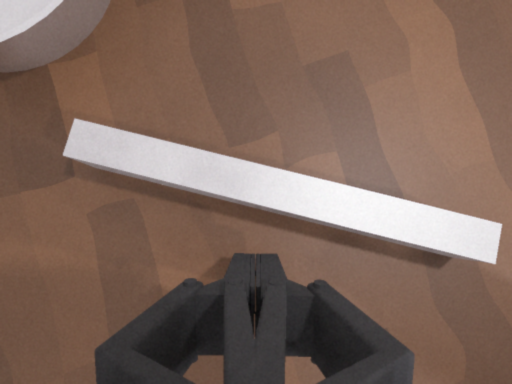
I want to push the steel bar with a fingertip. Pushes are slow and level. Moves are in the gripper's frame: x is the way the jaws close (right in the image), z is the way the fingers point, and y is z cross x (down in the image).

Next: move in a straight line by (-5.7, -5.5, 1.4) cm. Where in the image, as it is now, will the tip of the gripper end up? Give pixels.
(138, 153)

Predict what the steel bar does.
It slides, and turns clockwise by about 10° (seen from above).
